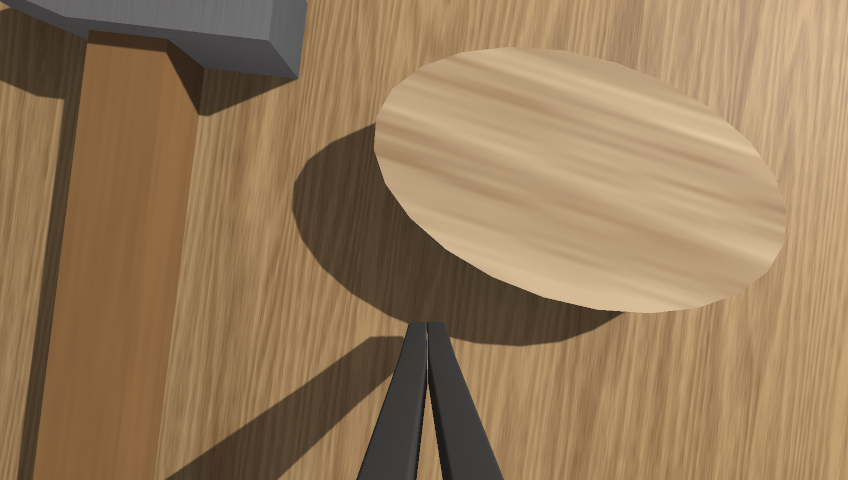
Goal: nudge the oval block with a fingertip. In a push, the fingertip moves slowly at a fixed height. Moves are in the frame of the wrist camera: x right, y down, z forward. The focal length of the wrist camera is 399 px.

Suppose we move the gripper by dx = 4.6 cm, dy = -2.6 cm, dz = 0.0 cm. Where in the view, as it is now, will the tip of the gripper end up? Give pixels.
(567, 257)

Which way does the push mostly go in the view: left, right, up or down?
right

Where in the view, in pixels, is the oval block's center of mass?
(562, 186)

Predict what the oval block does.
It slides, and turns counterclockwise by about 20° (seen from above).

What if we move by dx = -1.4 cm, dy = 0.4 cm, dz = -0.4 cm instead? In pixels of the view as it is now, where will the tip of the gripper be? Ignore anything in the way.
(383, 349)
